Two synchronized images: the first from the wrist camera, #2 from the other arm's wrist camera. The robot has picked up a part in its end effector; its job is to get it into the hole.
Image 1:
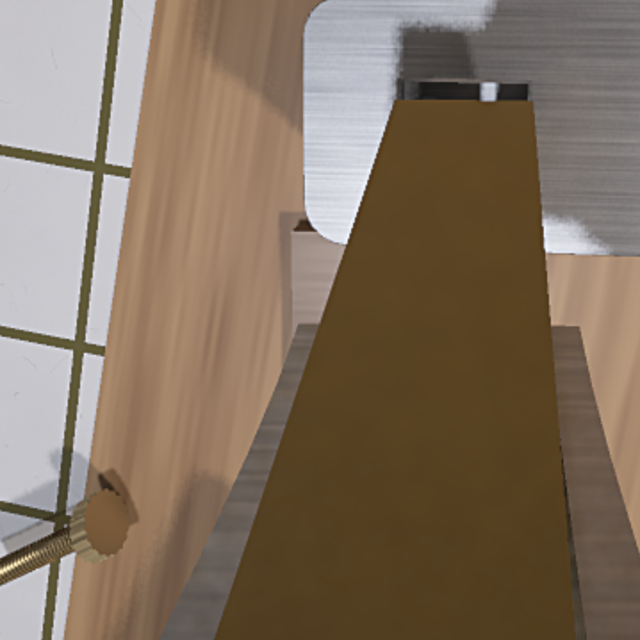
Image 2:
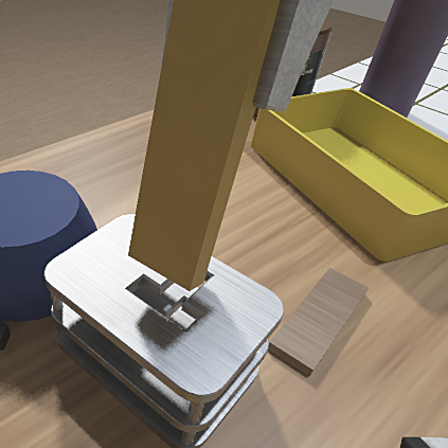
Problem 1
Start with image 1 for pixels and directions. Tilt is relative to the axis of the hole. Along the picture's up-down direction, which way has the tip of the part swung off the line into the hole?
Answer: Upward
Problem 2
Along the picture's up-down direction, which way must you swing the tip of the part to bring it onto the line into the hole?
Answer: Downward
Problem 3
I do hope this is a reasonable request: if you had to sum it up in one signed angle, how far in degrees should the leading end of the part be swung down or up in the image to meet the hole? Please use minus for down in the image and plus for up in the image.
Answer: -16°
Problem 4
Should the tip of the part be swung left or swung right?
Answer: It should be swung right.
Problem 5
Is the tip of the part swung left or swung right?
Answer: It's swung left.
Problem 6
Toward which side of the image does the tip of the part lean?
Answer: Left
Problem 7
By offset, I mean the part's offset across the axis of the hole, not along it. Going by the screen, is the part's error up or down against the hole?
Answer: The error is down on the screen.
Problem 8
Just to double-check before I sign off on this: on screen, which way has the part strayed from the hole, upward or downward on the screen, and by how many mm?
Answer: Downward, 1 mm
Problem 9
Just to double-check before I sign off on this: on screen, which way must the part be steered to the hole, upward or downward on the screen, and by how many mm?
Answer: Upward, 1 mm
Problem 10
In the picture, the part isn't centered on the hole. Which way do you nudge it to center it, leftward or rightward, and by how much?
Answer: Leftward, 2 mm
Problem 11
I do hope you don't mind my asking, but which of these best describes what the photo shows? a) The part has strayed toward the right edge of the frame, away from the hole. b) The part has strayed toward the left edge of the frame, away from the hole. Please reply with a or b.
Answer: a
